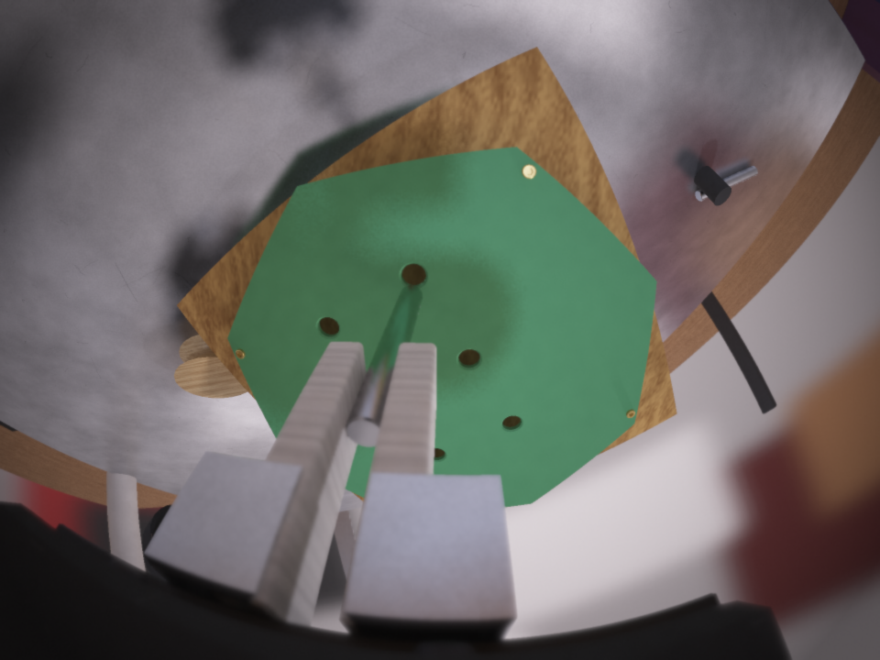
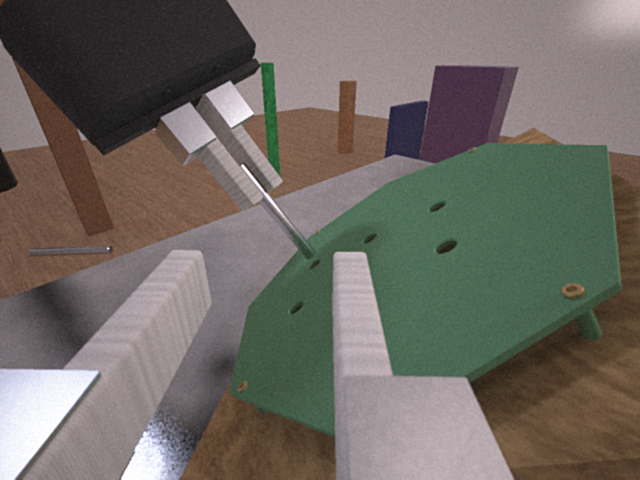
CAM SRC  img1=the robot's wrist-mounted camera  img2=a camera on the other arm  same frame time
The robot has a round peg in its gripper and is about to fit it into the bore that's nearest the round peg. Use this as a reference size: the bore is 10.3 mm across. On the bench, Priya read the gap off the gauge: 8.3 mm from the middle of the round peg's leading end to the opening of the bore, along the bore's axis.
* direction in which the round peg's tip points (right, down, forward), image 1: [0.06, -0.46, 0.89]
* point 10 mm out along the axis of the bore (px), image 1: (411, 284)
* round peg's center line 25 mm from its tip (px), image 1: (401, 323)
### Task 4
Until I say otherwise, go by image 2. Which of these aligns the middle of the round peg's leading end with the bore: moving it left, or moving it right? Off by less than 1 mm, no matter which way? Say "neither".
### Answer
left
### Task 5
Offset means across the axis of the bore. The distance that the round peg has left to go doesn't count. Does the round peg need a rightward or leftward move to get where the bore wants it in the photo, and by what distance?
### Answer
Leftward, 2.2 mm
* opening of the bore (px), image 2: (314, 264)
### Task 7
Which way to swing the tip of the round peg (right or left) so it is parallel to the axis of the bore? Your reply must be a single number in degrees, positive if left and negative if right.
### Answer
2
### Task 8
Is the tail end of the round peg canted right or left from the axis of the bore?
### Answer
left
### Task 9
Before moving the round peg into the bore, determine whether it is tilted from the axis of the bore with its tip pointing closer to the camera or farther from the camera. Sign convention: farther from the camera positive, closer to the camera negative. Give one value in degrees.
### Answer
1
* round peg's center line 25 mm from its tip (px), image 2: (289, 229)
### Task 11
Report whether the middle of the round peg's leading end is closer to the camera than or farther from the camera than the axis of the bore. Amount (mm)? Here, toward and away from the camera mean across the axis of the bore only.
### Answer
4.8 mm closer
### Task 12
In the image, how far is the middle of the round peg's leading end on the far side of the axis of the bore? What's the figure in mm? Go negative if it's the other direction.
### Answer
-4.8
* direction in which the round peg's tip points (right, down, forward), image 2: [0.59, 0.74, 0.32]
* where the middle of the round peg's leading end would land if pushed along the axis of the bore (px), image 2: (317, 264)
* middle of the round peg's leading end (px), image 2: (311, 255)
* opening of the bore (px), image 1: (413, 276)
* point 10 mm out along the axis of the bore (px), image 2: (306, 254)
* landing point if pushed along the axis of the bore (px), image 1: (413, 287)
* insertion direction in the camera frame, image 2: [0.56, 0.77, 0.30]
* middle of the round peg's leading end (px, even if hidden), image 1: (411, 295)
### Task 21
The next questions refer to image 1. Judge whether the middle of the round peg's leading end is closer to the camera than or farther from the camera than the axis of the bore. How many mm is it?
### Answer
5.2 mm farther
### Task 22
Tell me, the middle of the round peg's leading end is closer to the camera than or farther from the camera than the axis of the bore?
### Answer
farther
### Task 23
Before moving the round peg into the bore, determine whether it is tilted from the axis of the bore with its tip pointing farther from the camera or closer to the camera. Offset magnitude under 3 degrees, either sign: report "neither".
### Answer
neither
